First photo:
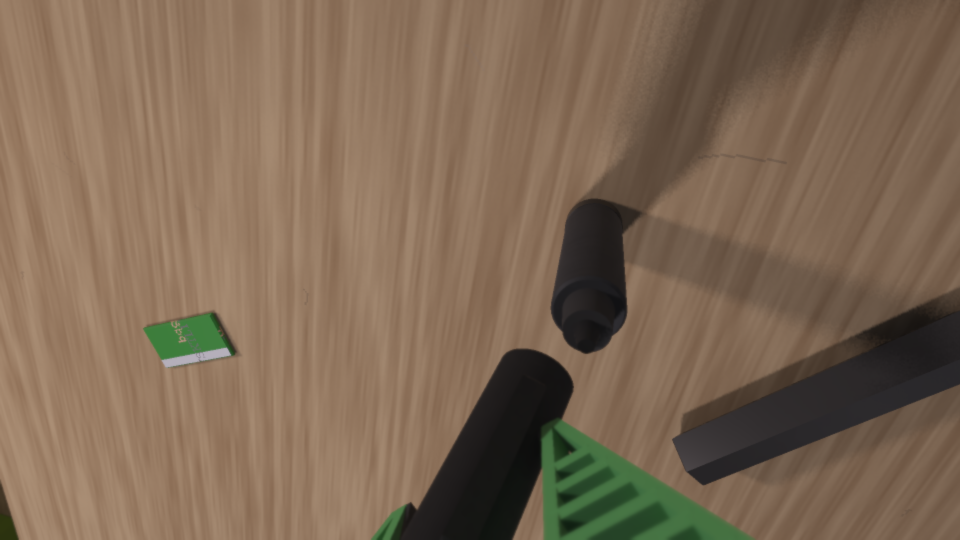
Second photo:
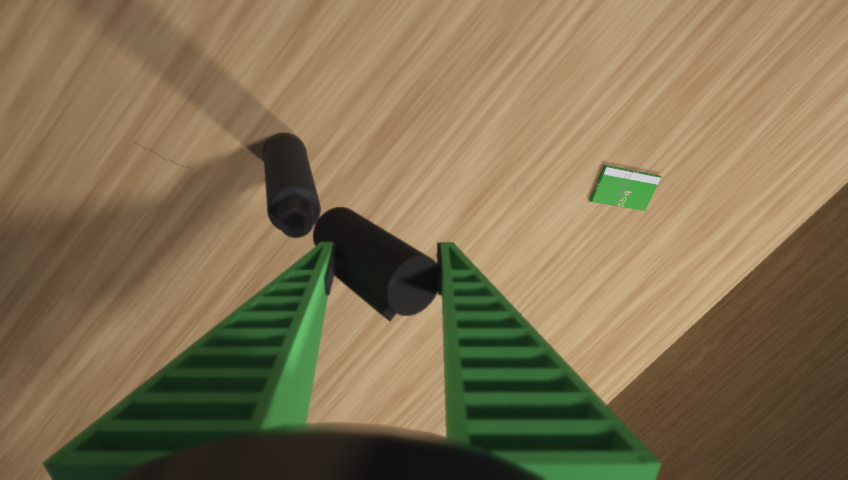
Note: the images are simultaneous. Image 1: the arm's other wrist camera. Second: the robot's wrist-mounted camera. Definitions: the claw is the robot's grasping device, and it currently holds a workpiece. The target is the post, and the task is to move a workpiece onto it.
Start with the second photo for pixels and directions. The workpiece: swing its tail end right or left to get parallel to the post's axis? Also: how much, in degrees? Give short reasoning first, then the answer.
Leading end at x=336, y=231
30 mm back along its center line: x=396, y=273
If it were straight, that would be at x=354, y=293
The difference has a component of 45.2 px right
At about 4.44 px/mm, that's 45.2 / 4.44 = 10.2 mm
Its tail end leans asin(10.2 / 30) = 20° that way, so its leading end points left
Answer: 20 degrees left
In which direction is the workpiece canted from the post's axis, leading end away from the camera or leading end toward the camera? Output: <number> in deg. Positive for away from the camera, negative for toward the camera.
3
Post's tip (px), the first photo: x=586, y=346
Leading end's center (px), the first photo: x=536, y=375
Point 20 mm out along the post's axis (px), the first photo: x=581, y=419
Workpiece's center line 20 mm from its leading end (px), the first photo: x=492, y=467
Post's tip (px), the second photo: x=297, y=231
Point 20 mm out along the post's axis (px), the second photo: x=304, y=270
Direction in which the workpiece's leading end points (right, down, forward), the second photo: [-0.57, -0.33, 0.75]
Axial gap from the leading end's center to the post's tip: 2.8 mm
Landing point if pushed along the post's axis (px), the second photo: x=335, y=227
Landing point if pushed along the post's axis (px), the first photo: x=538, y=367
